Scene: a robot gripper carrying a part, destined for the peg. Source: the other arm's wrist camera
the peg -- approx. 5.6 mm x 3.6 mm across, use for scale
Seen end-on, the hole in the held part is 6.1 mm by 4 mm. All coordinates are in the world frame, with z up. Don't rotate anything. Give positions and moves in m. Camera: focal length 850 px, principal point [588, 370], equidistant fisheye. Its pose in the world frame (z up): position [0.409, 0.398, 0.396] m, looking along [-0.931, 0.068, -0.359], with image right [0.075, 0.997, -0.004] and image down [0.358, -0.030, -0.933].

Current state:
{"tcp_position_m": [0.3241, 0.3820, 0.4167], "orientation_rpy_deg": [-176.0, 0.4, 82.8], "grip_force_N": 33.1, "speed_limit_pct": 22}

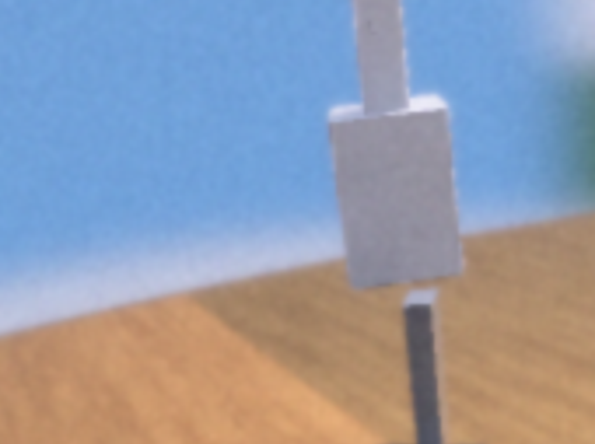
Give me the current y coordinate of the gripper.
0.3820 m
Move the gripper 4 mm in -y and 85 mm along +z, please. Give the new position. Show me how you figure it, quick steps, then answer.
Now at [0.3241, 0.3820, 0.4167]
Move by [0.0000, -0.0040, 0.0850]
x: 0.3241 + 0.0000 = 0.3241
y: 0.3820 - 0.0040 = 0.3780
z: 0.4167 + 0.0850 = 0.5017
So: [0.3241, 0.3780, 0.5017]
